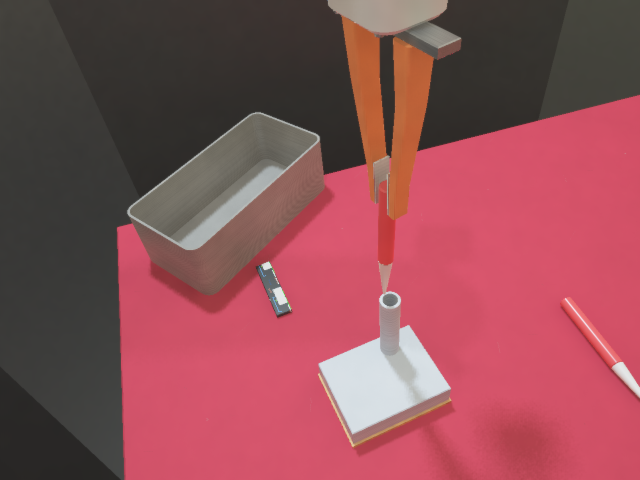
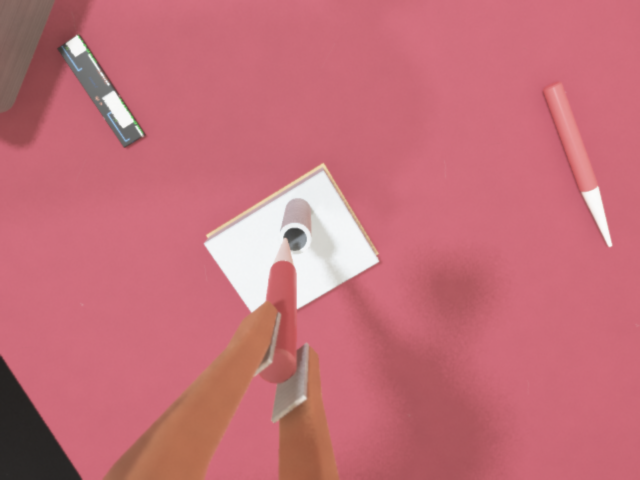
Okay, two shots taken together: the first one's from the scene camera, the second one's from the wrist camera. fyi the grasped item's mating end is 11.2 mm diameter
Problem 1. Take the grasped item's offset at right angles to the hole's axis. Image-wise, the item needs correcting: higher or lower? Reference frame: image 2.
Lower
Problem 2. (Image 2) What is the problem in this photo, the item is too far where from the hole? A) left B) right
A
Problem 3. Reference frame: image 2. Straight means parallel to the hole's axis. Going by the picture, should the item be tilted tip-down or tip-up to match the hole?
tip-down
